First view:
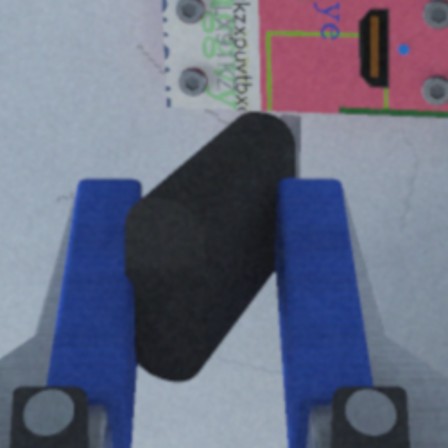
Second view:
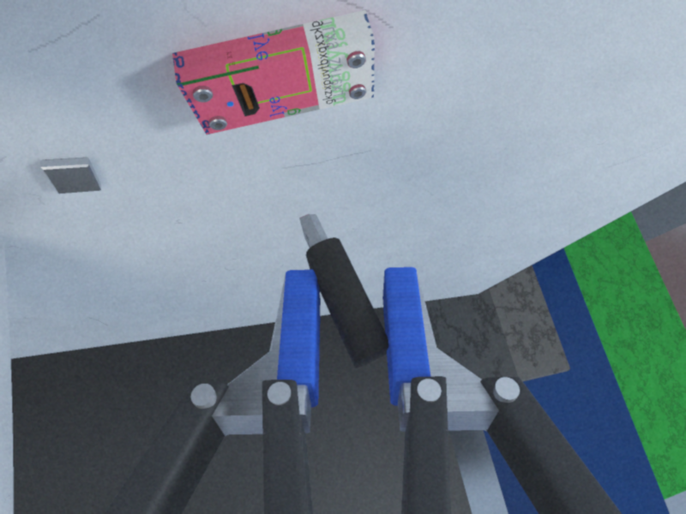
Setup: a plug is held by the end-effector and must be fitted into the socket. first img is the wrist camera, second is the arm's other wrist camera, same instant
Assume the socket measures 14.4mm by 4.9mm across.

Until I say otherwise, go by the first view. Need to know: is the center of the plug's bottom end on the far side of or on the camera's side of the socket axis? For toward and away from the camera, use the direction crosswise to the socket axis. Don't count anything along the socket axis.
Far side
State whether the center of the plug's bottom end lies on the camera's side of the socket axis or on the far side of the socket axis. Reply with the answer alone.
Far side
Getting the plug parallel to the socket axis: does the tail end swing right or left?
Right
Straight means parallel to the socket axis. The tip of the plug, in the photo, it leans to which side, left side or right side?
right
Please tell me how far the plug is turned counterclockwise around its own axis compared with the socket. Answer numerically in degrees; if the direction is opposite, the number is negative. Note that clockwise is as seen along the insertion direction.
-2
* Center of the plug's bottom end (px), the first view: (285, 161)
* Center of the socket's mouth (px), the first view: (374, 48)
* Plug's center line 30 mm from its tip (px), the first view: (196, 256)
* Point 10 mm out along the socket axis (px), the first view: (371, 65)
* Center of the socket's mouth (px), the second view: (247, 99)
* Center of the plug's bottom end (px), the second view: (309, 224)
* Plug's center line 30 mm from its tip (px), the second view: (358, 327)
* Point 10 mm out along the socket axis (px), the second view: (252, 127)
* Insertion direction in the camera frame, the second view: [-0.21, -0.92, 0.32]
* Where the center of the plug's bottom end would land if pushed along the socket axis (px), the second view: (279, 85)
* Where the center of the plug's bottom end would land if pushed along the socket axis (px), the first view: (316, 62)
